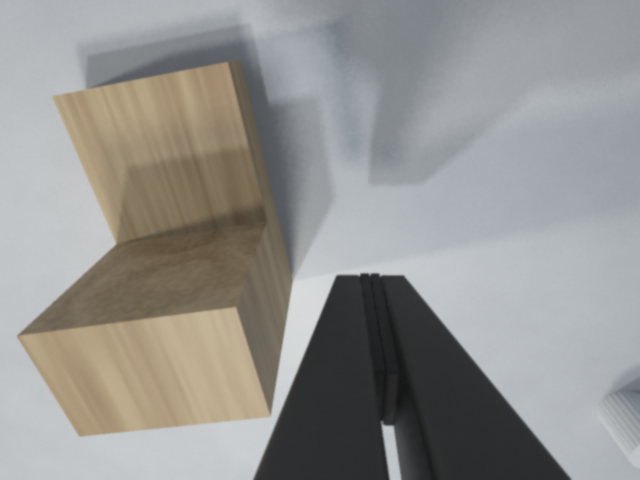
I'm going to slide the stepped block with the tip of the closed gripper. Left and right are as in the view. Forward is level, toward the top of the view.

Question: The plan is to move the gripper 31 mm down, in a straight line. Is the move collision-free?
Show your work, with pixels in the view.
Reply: Path of the gripper's tip: (368, 295) to (361, 244)
Height above the table: 44 mm to 13 mm
Nothing is in the way.
Answer: Yes.

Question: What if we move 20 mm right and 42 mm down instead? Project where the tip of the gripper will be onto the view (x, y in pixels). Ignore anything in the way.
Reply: (413, 231)

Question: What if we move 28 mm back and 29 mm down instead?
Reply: (358, 315)
